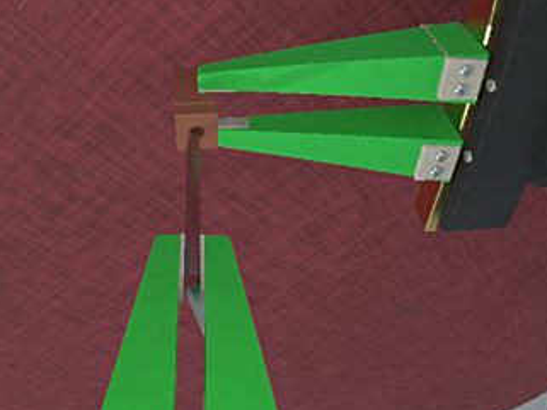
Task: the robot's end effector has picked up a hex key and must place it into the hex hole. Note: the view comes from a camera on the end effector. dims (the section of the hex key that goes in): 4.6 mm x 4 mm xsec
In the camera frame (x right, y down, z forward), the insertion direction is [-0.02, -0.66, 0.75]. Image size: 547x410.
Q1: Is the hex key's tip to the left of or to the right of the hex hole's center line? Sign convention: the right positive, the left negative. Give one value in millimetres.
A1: -1.3
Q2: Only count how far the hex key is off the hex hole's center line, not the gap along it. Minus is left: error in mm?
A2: -1.3 mm
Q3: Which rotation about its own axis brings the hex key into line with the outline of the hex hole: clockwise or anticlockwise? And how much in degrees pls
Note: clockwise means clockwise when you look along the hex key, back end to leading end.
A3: Hard to tell from this view: somewhere between 23° clockwise and 15° anticlockwise. I'd look again from closer, or from another side.
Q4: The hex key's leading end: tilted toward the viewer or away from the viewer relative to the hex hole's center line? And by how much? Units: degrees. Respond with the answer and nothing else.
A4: 0°
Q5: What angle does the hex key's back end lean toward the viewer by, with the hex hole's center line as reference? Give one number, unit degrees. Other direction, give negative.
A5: 0
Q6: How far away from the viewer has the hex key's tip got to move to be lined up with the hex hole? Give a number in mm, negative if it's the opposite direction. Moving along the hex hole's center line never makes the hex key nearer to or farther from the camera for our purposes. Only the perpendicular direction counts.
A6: -1.1
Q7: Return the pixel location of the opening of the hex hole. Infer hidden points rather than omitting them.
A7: (197, 132)
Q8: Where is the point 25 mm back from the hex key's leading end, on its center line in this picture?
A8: (193, 184)
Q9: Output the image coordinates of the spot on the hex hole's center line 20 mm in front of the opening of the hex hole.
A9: (200, 169)
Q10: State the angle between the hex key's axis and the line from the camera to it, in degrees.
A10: 36
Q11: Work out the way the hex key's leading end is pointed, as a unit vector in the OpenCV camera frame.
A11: [0.03, -0.66, 0.75]
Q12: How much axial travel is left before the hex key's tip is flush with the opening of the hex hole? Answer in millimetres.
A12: 0.7 mm
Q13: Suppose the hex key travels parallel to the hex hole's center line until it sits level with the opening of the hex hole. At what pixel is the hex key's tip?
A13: (193, 135)
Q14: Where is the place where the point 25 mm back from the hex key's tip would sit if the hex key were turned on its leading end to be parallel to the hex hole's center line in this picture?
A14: (197, 184)
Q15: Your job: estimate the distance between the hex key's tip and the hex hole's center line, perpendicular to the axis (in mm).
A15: 1.7
